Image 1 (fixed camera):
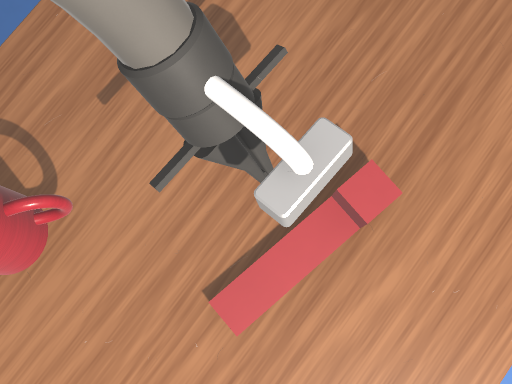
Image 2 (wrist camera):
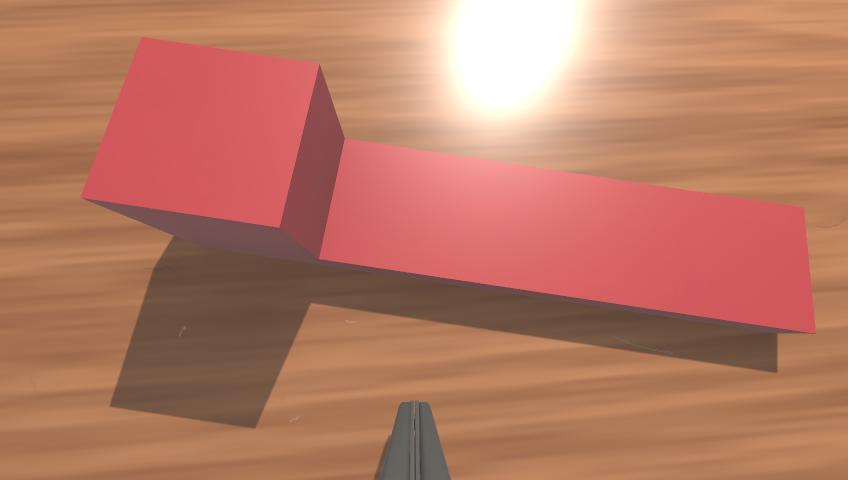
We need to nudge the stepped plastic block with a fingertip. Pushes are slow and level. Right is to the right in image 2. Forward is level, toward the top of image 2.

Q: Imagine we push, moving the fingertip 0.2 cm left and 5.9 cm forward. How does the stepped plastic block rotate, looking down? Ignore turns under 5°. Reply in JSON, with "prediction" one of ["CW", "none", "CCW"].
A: {"prediction": "none"}
